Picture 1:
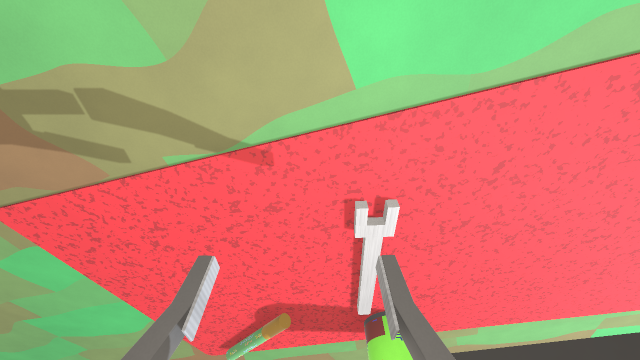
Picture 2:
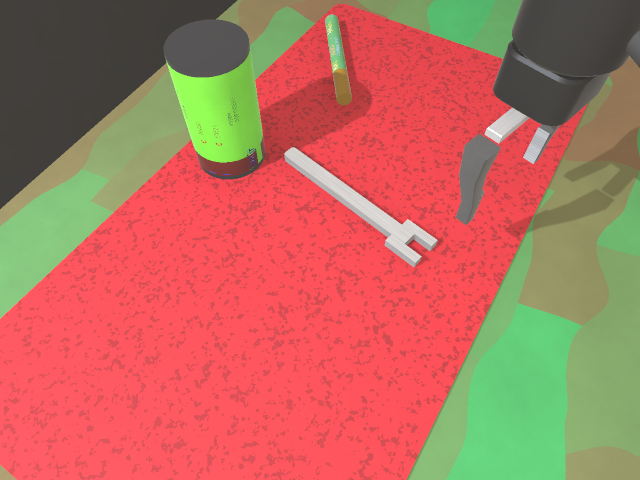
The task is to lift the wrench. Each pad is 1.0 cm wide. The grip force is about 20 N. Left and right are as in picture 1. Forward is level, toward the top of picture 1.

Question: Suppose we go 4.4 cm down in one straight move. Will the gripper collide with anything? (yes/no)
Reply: no
